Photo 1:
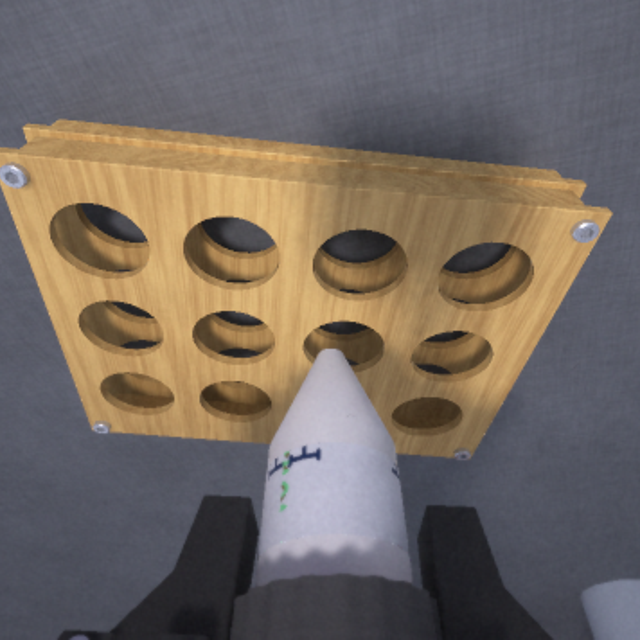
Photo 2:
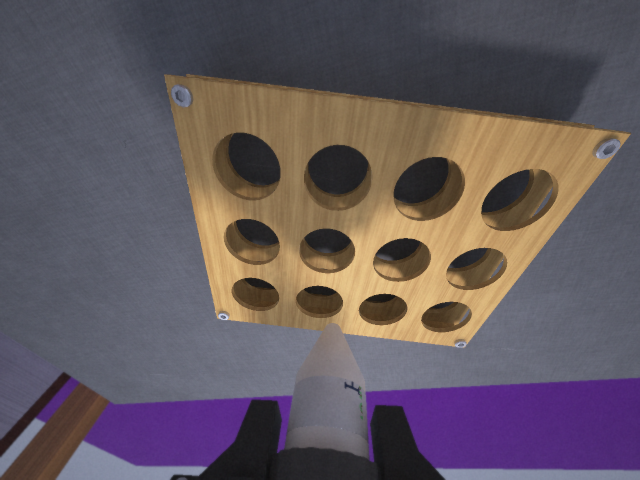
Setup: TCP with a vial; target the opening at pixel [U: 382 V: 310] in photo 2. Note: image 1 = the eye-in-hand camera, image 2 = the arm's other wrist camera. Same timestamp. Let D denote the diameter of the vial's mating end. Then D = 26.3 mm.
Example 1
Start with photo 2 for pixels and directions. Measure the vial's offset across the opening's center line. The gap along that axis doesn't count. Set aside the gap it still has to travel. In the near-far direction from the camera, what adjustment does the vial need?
Move it farther from the camera.
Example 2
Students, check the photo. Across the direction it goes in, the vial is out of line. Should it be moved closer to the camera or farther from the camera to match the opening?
Farther
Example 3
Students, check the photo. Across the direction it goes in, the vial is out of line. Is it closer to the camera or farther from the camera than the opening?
Closer
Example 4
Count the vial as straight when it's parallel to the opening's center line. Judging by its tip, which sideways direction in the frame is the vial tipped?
Right
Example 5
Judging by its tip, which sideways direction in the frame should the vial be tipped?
Left
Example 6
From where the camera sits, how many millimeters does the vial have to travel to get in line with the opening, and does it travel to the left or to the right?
25.8 mm, to the right
